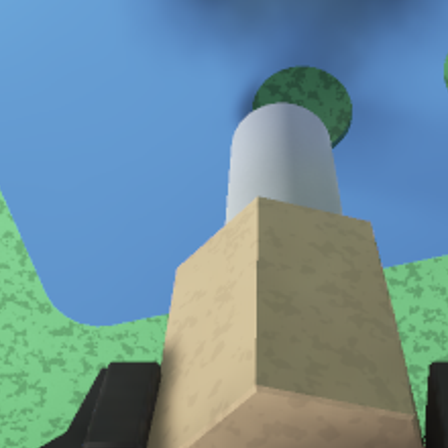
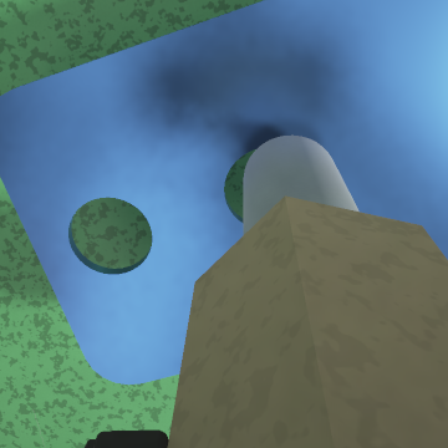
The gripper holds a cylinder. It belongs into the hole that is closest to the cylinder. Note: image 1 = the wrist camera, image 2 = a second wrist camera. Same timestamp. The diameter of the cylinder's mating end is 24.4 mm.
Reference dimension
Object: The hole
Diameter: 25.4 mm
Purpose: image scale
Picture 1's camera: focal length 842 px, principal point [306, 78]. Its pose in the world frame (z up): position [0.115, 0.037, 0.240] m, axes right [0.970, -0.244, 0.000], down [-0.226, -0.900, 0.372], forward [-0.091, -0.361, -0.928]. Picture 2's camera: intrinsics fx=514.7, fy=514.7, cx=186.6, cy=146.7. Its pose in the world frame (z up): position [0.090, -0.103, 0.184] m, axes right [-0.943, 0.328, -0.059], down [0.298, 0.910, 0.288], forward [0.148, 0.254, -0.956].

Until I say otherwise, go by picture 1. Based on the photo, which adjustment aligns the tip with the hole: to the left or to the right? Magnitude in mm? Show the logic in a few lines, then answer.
Tip at [281, 148], hole at [302, 113]
Gap along the axis ≈ 8.2 mm
Pushed straight in, it lands at [282, 134]
Its miss has a component of 19.0 px to the left
Scale that way ≈ 3.96 px/mm
Offset = 19.0 / 3.96 = 4.8 mm
=> Right, 4.8 mm
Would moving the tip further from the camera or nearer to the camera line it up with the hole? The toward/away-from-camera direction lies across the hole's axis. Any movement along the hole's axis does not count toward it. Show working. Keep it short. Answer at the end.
Picture 1: tip at [281, 148], hole at [302, 113]
Picture 2: tip at [289, 179], hole at [268, 189]
Let g be the gap along the axis, d the offset away from picture 1's camera, and s the offset to the right in picture 1
s ≈ -4.8 mm
In picture 1 it looks 8.8 mm out along the axis: 0.41 g + 0.91 d + 0.03 s = 8.8
In picture 2 it looks -1.4 mm out along the axis: 0.38 g - 0.9 d - 0.21 s = -1.4
Solving: g = 8.2 mm, d = 6.1 mm
=> Nearer
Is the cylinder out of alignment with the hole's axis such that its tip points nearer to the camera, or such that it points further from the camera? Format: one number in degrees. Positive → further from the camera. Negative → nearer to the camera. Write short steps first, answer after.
If it were straight, the cylinder would be seen about 27° from end-on
It's seen about 26° from end-on
Its tail end leans 27 - 26 = 1° nearer to the camera, so its tip points further from the camera
=> 1
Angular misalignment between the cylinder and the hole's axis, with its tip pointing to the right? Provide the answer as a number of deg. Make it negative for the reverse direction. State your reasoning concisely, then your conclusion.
Tip at [281, 148]
50 mm back along its center line: [286, 265]
If it were straight, that would be at [274, 267]
The difference has a component of 12.2 px to the right
At about 5.27 px/mm, that's 12.2 / 5.27 = 2.3 mm
Its tail end leans asin(2.3 / 50) = 3° that way, so its tip points to the left
=> -3
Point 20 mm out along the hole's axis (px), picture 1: [301, 148]
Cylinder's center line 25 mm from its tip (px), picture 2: [299, 219]
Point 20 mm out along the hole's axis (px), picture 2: [276, 219]
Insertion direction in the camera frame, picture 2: [0.06, -0.29, 0.96]
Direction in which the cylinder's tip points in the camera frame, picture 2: [0.10, -0.30, 0.95]
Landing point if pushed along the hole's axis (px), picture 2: [285, 169]
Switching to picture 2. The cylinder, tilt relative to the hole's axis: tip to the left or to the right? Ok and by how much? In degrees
Right, 3°
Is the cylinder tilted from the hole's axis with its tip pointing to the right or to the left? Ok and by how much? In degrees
Right, 3°
